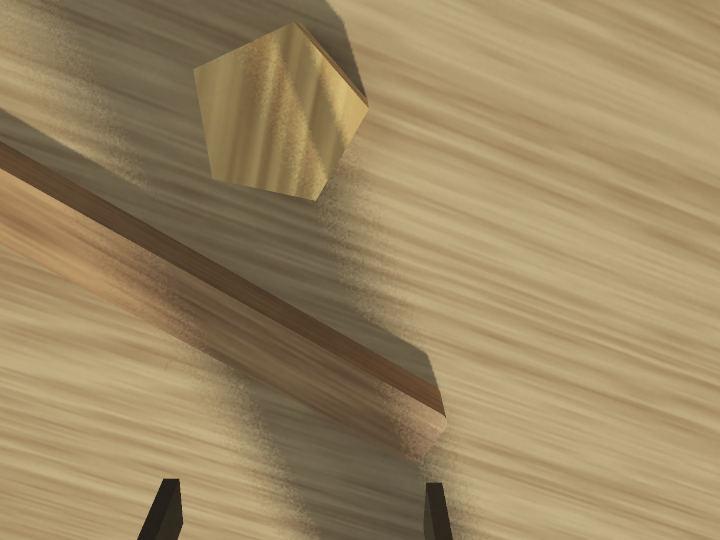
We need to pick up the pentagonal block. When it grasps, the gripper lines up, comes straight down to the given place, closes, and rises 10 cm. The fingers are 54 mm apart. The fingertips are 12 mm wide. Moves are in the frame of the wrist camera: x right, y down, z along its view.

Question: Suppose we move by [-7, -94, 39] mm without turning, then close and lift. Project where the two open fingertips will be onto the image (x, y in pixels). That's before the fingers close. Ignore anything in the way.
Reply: [193, 116] and [385, 120]

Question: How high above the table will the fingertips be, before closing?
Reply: 19 mm

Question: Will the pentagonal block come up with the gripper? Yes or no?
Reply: Yes
